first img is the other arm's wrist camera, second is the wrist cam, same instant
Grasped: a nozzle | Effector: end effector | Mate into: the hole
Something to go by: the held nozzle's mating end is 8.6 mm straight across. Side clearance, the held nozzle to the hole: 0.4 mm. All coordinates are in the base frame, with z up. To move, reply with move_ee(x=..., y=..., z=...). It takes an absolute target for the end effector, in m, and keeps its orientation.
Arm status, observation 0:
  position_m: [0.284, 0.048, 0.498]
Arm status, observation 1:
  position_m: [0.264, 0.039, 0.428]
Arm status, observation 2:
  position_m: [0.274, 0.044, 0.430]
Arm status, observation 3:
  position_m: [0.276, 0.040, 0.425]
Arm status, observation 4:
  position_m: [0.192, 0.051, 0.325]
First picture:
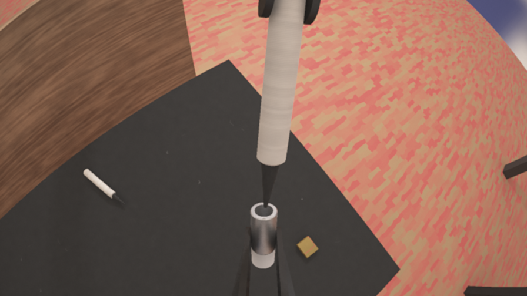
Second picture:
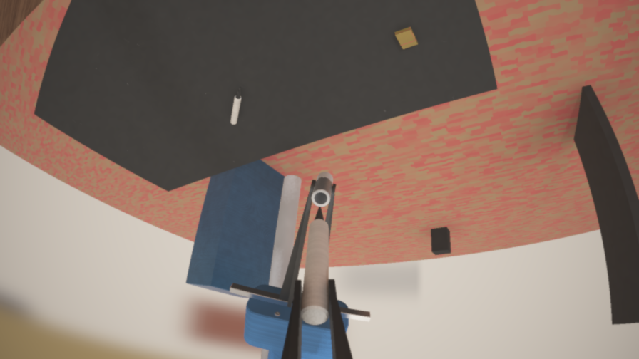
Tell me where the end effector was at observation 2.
[0.274, 0.044, 0.430]
